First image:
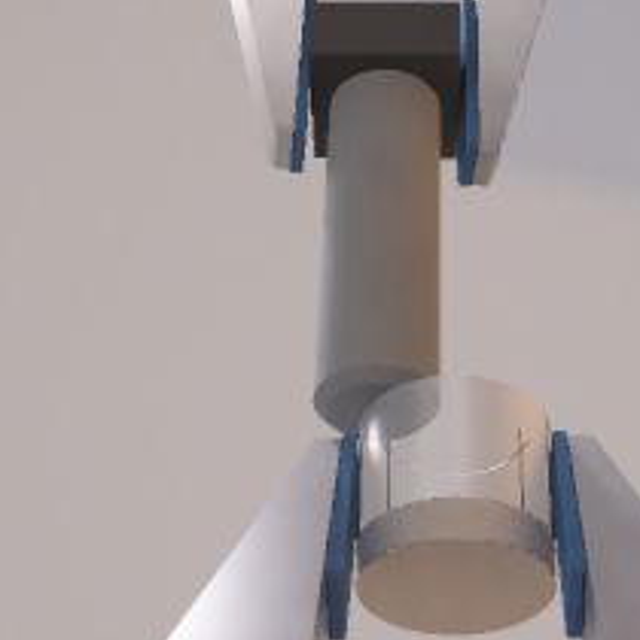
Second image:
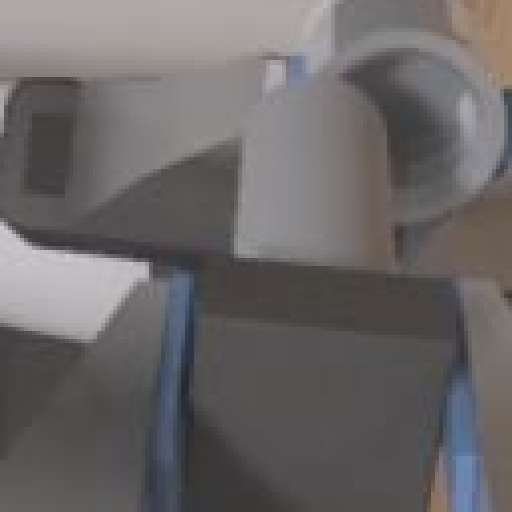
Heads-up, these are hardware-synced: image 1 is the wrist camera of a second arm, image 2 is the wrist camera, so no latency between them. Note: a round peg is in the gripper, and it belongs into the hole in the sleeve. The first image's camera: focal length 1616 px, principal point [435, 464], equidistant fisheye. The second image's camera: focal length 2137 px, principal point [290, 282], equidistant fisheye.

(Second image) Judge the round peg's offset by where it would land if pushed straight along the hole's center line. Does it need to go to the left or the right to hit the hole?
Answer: right
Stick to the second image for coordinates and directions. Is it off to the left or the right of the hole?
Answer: left
